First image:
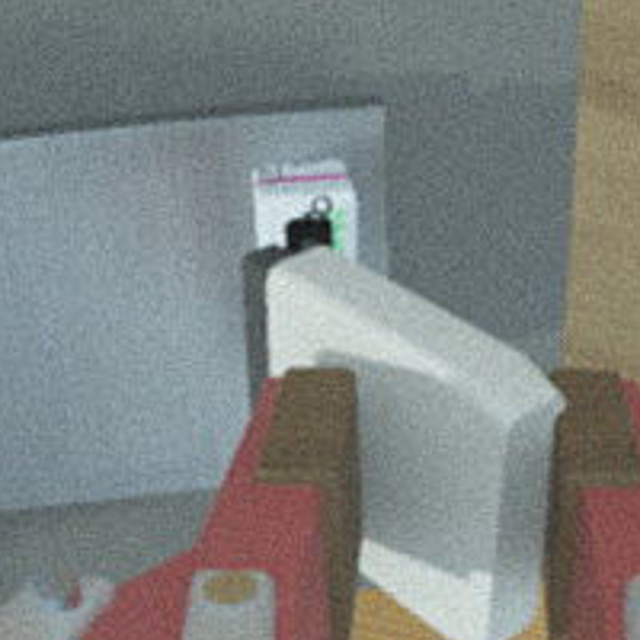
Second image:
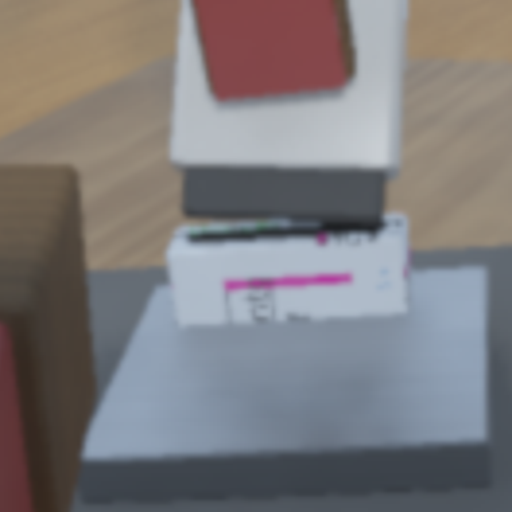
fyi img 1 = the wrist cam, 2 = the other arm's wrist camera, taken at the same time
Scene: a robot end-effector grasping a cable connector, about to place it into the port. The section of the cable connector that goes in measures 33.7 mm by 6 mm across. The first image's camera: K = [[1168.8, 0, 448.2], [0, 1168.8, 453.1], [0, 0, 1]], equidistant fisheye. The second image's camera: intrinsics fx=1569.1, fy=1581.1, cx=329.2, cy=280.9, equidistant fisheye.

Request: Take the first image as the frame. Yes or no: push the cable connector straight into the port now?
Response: No. Swing the cable connector's tail end 32° to the left and 10° nearer to the camera, pivoting on its leading end. Shift the cable connector 7.4 mm to the right. Then push it straight in.
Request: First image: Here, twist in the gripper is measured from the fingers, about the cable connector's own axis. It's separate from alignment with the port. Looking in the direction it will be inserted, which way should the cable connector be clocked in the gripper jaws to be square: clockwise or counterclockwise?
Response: Counterclockwise
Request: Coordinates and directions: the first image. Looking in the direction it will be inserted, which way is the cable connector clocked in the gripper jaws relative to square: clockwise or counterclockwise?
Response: Clockwise
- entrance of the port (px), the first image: (313, 332)
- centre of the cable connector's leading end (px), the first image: (263, 358)
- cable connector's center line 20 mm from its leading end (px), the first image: (362, 425)
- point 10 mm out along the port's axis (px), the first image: (322, 366)
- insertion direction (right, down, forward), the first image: [-0.21, -0.53, 0.82]
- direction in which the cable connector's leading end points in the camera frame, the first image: [-0.71, -0.46, 0.54]
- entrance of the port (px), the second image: (287, 232)
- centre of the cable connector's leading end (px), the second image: (282, 217)
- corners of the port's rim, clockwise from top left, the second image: (192, 231), (387, 219), (385, 233), (185, 245)
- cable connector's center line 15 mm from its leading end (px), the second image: (287, 130)
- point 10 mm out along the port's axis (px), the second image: (280, 176)
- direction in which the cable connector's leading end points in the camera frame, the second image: [-0.05, 0.98, -0.18]
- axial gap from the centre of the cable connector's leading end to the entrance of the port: 5.3 mm
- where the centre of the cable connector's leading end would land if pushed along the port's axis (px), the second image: (285, 247)
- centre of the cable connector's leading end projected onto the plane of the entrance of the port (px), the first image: (261, 341)
